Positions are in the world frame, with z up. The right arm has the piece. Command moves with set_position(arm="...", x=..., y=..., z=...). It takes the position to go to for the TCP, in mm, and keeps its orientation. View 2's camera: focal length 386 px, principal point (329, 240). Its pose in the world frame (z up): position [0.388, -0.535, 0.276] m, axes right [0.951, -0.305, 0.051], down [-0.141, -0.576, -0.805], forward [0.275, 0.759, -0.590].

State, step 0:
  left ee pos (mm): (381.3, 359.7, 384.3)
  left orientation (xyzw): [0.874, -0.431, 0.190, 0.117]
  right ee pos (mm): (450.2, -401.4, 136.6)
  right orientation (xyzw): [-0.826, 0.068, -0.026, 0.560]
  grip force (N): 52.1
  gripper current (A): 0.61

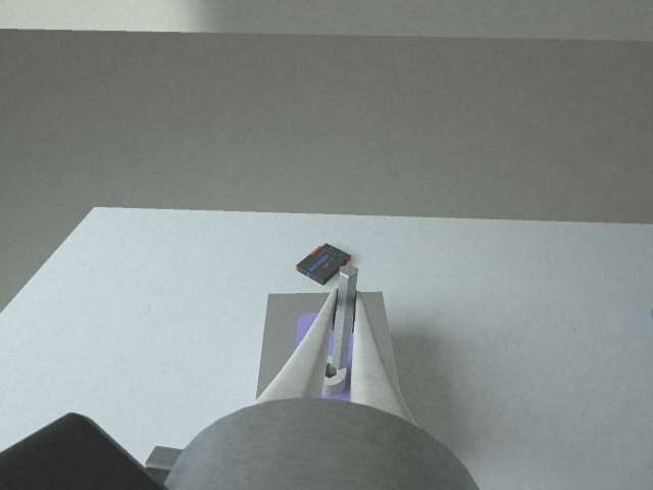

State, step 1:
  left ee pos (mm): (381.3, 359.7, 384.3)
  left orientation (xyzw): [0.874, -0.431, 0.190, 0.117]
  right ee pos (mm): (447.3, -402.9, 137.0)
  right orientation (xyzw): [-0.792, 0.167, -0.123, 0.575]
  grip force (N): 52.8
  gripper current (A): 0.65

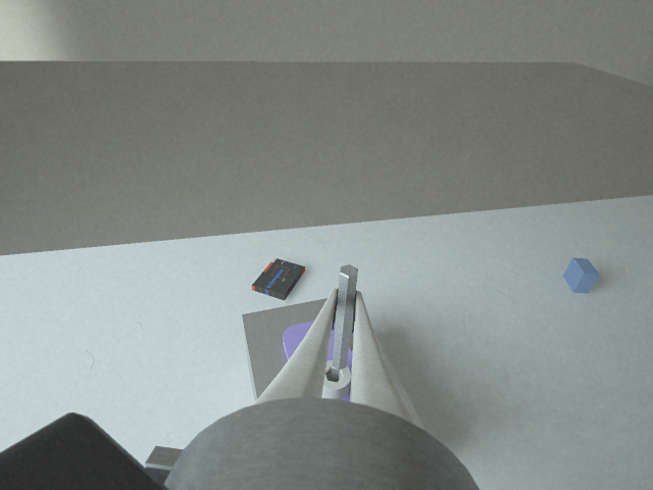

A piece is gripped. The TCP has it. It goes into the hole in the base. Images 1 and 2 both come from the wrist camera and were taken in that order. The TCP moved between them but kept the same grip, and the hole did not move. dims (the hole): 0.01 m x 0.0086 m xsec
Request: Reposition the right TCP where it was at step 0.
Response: set_position(arm="right", x=450.2, y=-401.4, z=136.6)
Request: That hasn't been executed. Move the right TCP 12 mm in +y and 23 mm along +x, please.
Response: set_position(arm="right", x=470.3, y=-390.9, z=137.0)
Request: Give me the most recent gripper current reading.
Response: 0.65 A
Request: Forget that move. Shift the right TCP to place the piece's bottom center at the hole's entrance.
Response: set_position(arm="right", x=444.2, y=-404.0, z=129.4)
